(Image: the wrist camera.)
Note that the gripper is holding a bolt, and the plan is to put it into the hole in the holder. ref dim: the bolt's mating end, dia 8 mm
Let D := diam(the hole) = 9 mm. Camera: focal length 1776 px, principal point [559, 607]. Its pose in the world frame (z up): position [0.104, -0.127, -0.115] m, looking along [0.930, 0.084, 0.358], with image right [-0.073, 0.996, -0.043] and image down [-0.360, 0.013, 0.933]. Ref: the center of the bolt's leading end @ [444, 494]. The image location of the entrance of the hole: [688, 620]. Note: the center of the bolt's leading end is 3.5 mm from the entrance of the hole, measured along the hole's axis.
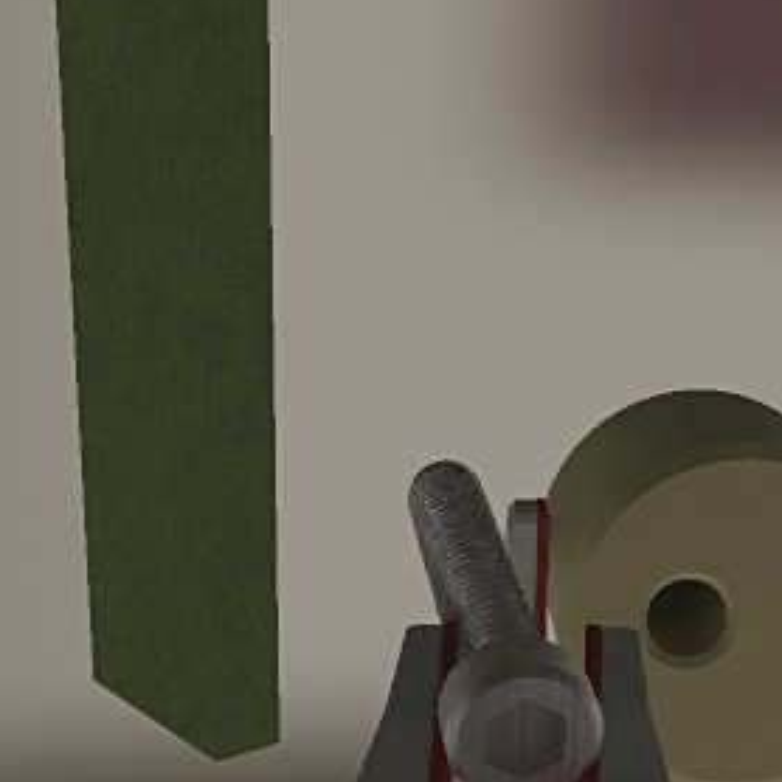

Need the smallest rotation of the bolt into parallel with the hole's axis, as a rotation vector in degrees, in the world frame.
[0, -8, 6]
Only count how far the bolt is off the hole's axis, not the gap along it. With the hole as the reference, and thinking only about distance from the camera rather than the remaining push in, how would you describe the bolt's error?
Closer to the camera than the target
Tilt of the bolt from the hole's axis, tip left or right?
left
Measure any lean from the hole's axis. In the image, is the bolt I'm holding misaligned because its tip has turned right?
No
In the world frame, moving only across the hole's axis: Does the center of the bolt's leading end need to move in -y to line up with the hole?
no
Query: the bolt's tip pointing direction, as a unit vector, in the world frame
[0.99, -0.11, -0.05]
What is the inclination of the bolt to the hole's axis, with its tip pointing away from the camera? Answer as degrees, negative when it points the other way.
-9
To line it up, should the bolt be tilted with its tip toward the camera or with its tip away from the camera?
Tilt it 9° with its tip away from the camera.
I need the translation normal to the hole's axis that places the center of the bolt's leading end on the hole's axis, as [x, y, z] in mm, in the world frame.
[-1.2, 26.9, 14.4]
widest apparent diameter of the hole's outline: 82 px
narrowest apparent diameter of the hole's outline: 77 px
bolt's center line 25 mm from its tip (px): [476, 591]
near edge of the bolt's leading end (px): [433, 461]
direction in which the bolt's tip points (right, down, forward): [-0.18, -0.41, 0.90]
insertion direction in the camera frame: [-0.08, -0.28, 0.96]
